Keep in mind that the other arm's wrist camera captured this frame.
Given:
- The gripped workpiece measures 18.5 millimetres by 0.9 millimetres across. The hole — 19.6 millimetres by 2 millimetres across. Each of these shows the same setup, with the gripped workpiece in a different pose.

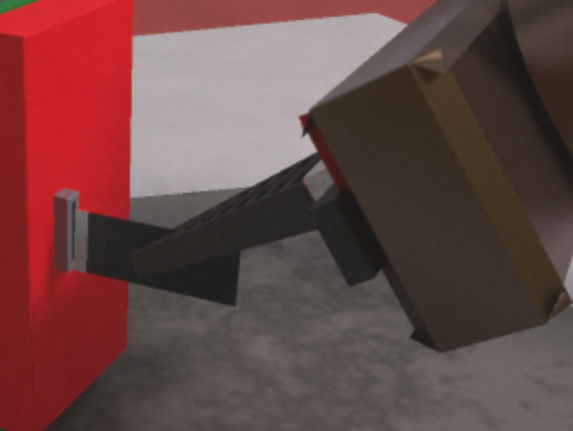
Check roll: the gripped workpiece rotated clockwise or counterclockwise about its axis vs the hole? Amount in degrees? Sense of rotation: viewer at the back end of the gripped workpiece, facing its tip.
Clockwise, 4 deg
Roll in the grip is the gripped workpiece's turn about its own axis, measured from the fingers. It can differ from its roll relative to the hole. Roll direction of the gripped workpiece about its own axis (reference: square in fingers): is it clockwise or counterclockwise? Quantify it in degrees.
Clockwise, 4 deg
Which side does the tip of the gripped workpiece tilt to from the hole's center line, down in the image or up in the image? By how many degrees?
Down, 2 deg

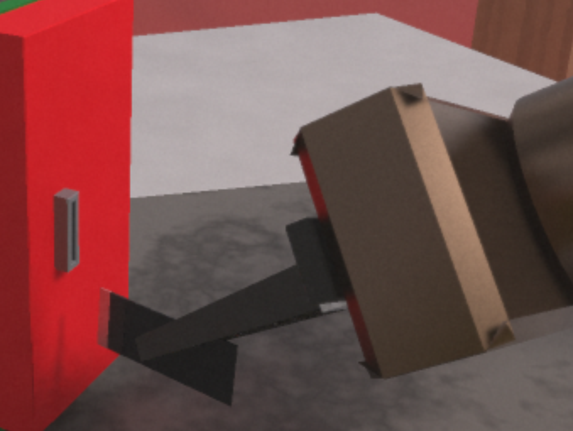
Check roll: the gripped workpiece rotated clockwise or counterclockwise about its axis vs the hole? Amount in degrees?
Clockwise, 4 deg
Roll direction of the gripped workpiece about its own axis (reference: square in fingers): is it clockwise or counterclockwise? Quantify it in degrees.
Counterclockwise, 15 deg
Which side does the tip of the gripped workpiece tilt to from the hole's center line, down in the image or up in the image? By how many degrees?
Up, 6 deg

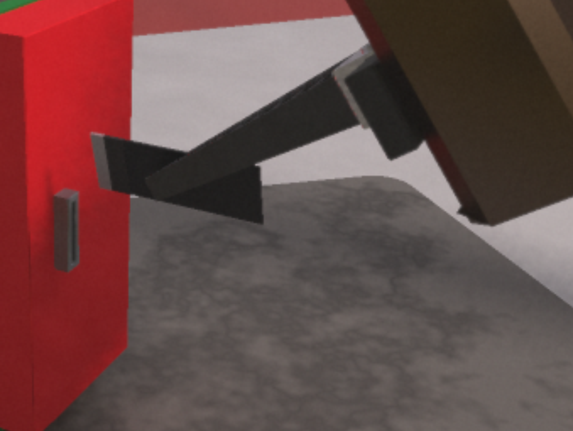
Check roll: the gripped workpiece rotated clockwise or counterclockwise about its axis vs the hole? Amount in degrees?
Counterclockwise, 16 deg
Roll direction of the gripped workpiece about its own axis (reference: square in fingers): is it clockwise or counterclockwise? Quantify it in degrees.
Counterclockwise, 16 deg
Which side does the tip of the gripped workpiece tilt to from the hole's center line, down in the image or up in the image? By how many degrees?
0 deg

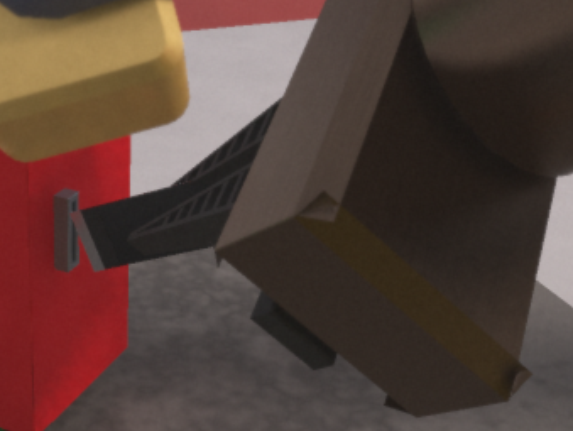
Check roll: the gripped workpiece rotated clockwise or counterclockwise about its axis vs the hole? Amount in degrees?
0 deg
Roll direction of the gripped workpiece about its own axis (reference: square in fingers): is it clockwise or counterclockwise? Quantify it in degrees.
Clockwise, 25 deg
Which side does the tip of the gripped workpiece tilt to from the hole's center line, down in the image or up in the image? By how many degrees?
Down, 21 deg

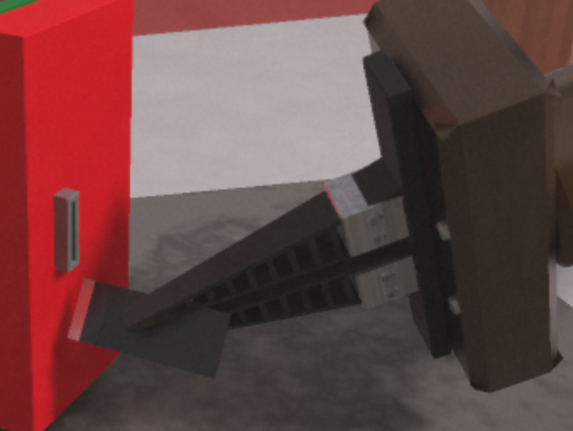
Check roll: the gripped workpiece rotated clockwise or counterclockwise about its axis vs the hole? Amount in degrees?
Clockwise, 35 deg
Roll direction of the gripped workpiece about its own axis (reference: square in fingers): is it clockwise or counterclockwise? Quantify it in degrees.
Counterclockwise, 25 deg
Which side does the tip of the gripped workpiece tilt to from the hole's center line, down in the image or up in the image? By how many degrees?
Down, 2 deg

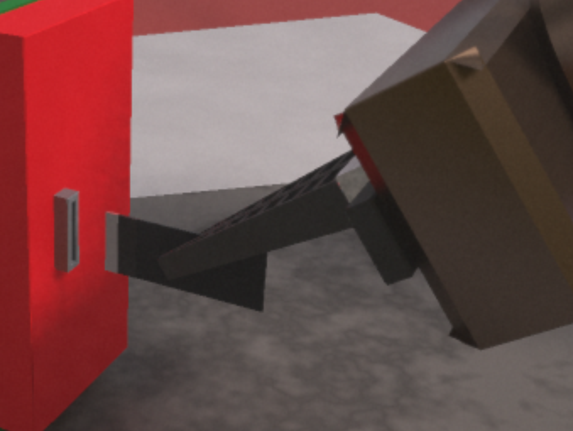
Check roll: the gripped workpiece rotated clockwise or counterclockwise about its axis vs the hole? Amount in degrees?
0 deg
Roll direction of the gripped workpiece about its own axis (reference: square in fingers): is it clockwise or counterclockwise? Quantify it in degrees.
0 deg
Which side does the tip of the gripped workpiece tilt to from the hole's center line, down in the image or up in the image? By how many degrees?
0 deg

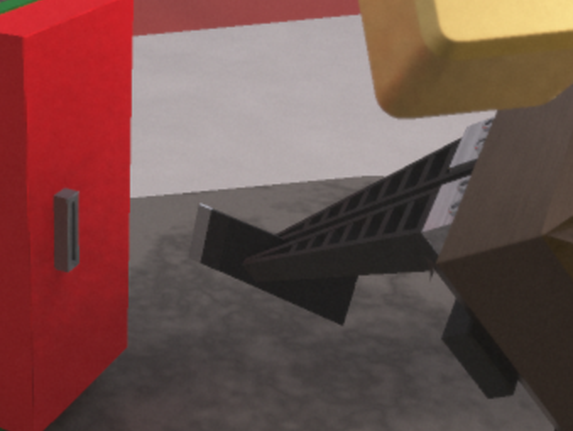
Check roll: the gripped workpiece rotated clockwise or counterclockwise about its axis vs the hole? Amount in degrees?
Counterclockwise, 3 deg
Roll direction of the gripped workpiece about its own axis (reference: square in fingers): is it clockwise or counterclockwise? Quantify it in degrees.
Clockwise, 15 deg
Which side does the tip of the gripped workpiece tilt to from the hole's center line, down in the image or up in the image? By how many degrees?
Up, 9 deg

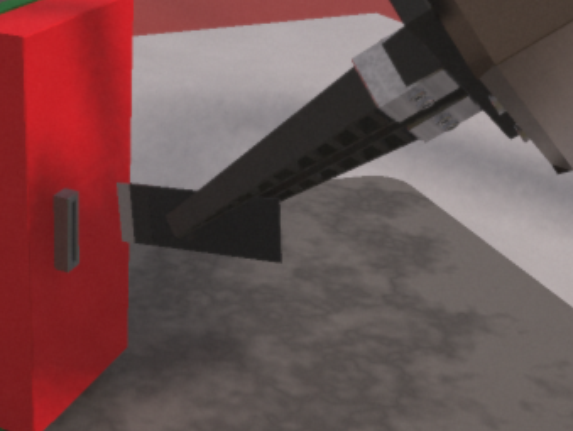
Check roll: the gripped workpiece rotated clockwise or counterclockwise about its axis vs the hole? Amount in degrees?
Counterclockwise, 1 deg
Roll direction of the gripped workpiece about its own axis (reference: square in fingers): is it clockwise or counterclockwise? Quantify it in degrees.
Counterclockwise, 30 deg
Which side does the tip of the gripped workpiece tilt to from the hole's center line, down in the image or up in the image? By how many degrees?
Down, 6 deg
